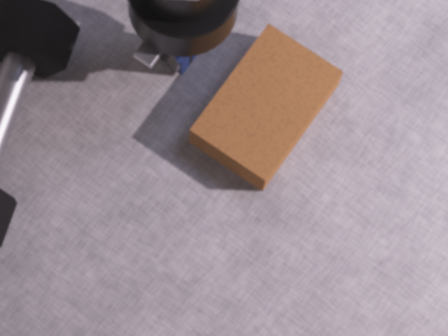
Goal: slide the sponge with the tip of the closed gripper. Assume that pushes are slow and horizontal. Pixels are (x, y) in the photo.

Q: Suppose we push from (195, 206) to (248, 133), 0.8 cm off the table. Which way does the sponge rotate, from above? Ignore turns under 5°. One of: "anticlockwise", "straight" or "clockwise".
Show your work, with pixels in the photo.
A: In the photo, it goes mostly up.
The center of mass is at (265, 107).
The push's line passes through the center of mass.
Pushing up, through the center of mass, slides it with almost no turn.
Answer: straight
